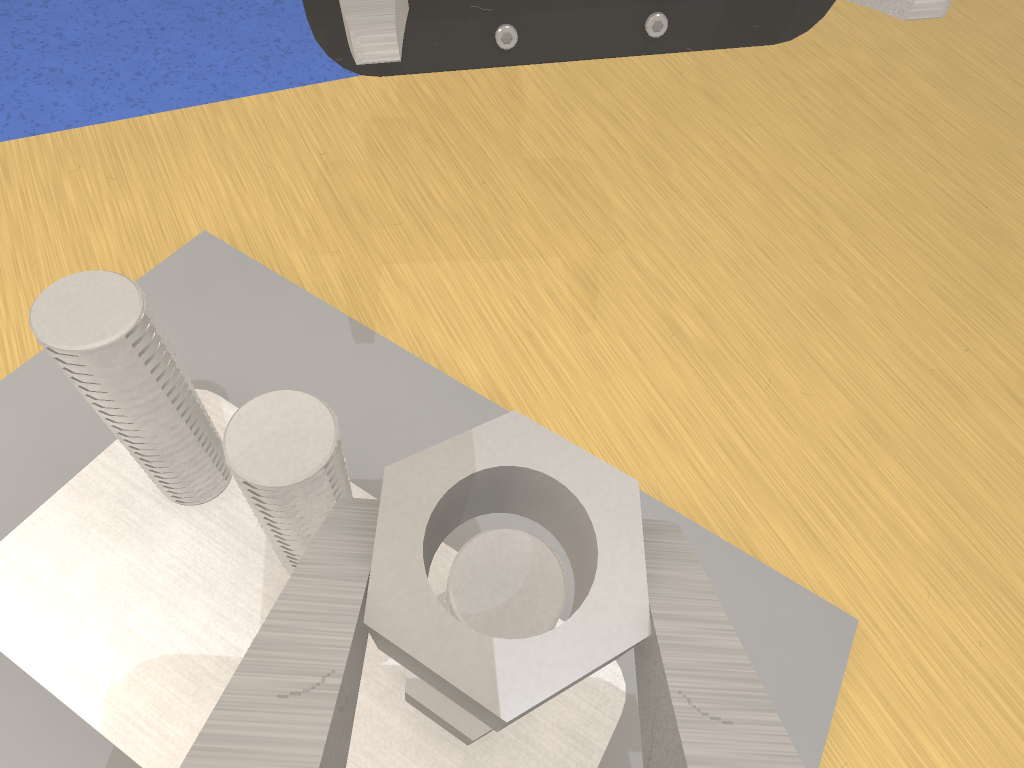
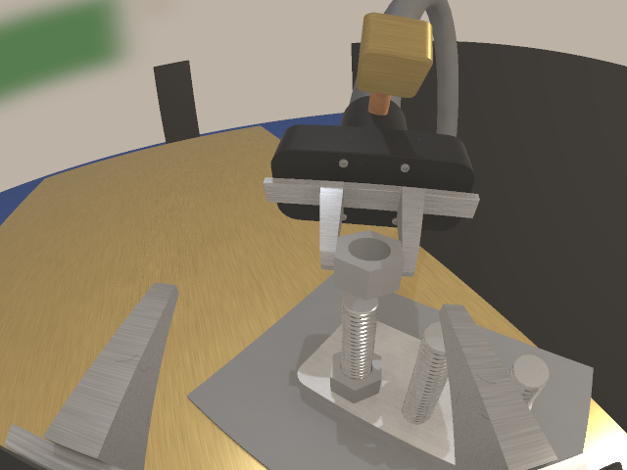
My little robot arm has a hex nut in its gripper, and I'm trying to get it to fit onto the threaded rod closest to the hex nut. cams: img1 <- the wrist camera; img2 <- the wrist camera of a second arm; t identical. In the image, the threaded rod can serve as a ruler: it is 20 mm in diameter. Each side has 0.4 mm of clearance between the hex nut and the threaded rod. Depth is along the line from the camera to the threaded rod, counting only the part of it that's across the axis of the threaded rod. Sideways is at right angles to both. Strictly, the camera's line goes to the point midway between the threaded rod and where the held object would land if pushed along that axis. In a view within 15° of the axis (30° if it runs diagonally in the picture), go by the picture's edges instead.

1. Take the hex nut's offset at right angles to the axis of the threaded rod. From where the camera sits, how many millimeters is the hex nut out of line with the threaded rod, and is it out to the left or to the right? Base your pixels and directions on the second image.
2.4 mm, to the right
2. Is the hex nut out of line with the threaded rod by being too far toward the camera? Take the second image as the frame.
No
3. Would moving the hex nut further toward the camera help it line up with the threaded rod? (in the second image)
Yes
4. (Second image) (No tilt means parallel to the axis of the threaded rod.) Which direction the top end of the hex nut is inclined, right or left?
It is inclined to the right.
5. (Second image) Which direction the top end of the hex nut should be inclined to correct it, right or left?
It should be inclined to the left.
